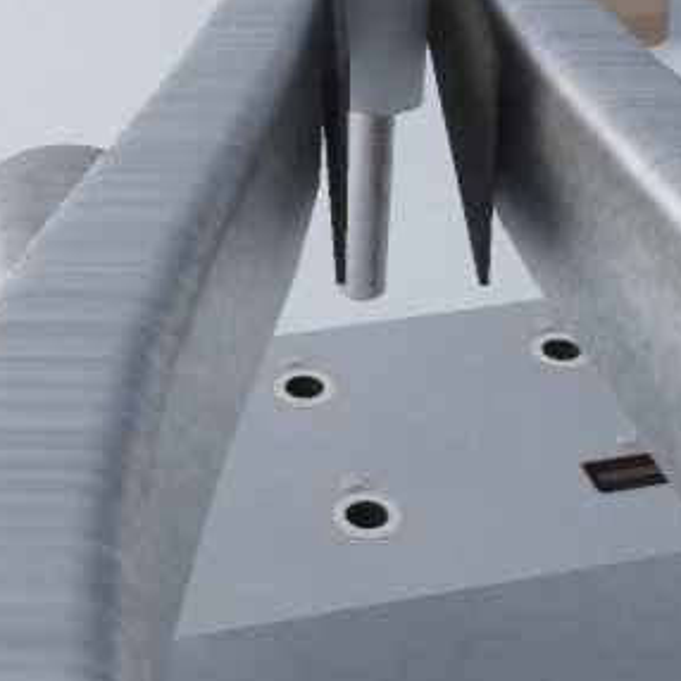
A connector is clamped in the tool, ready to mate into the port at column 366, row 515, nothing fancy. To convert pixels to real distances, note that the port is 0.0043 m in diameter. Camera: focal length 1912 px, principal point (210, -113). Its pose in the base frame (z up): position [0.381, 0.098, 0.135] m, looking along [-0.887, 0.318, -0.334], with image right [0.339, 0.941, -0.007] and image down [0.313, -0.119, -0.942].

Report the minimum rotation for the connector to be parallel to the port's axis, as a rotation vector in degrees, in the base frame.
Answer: [4, 5, 0]
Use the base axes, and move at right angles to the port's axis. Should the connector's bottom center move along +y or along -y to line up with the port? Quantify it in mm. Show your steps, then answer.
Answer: Move right ≈ 0.9 mm, along [0.42, 0.91, 0.00]
Move farther from the camera ≈ 8.0 mm, along [-0.91, 0.42, 0.00]
y: 0.9 × 0.91 + 8.0 × 0.42 = 4.2 mm
Answer: +y, 4.2 mm
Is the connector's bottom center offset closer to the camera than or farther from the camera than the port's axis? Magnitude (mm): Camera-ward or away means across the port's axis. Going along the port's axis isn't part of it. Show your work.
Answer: Bottom at (361, 294), port at (366, 515)
Gap along the axis ≈ 29.0 mm
Pushed straight in, it lands at (355, 570)
Its miss has a component of 56.3 px closer to the camera
Scale that way ≈ 7.01 px/mm
Offset = 56.3 / 7.01 = 8.0 mm
Answer: Closer, 8.0 mm
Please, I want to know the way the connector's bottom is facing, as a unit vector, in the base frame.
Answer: [0.09, -0.07, -0.99]
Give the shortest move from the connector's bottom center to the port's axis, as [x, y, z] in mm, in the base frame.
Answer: [-6.9, 4.2, 0.0]
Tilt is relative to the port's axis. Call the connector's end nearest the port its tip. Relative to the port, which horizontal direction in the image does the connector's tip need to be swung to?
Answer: Right
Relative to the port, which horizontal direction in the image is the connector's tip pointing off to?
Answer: Left
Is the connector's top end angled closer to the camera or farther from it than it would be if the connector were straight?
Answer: It's angled farther from the camera.
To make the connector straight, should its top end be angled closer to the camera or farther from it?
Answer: It should be angled closer to the camera.
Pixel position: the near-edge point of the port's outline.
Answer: (366, 529)
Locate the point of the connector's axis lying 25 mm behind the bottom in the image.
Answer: (376, 17)
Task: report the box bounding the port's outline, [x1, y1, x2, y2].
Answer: [344, 501, 389, 529]
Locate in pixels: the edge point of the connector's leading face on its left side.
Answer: (345, 293)
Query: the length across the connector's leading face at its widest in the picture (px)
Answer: 32 px
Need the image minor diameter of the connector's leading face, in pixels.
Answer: 14 px
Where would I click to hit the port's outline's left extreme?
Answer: (344, 513)
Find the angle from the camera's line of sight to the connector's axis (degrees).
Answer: 65°
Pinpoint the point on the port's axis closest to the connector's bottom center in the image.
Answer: (373, 247)
